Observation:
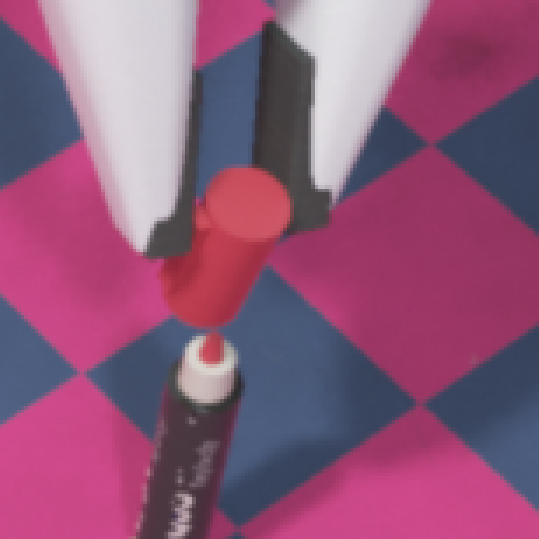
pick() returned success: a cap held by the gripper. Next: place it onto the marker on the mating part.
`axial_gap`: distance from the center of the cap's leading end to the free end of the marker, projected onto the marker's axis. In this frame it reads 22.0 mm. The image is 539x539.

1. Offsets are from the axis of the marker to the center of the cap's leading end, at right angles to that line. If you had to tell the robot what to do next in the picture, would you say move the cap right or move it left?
I'd say move it right.
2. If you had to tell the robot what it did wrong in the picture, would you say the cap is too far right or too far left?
I'd say it's too far left.
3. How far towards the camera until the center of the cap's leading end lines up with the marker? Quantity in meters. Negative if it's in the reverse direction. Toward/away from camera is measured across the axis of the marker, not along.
-0.0086
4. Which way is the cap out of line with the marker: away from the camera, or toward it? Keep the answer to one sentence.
It is out of line toward the camera.
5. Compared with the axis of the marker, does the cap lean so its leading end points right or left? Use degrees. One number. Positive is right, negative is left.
-9
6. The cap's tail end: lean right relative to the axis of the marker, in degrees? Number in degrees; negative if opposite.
9
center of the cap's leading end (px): (201, 293)
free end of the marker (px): (215, 337)
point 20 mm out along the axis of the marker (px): (230, 268)
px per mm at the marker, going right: 5.5
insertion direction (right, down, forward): [0.01, 0.56, 0.83]
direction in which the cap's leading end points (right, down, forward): [-0.13, 0.44, 0.89]
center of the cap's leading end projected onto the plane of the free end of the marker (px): (186, 369)
